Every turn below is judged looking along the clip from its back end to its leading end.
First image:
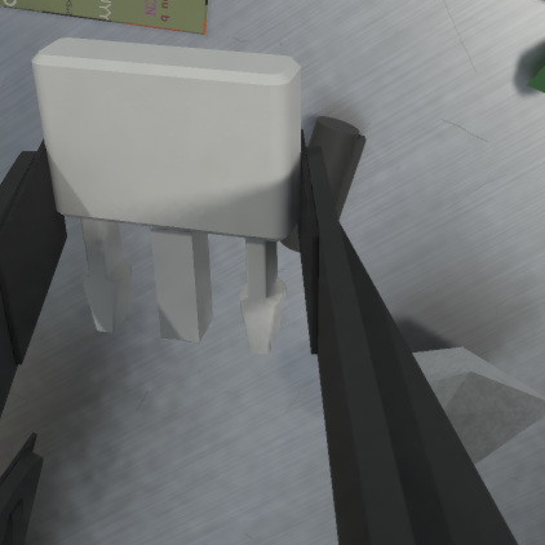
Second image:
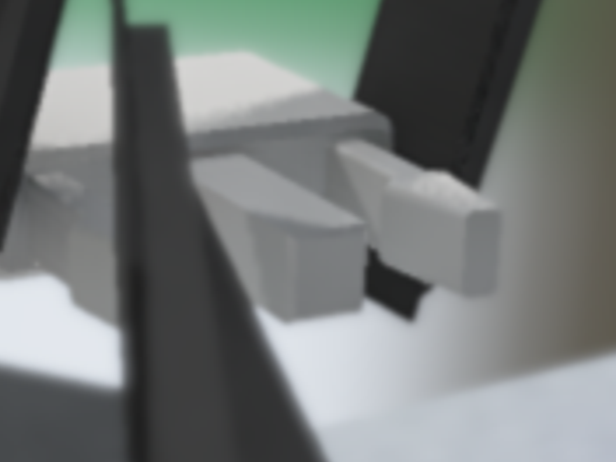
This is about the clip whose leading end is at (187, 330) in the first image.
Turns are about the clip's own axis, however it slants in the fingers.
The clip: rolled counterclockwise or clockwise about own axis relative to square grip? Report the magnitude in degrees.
17 degrees clockwise
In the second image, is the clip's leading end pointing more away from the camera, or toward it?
toward
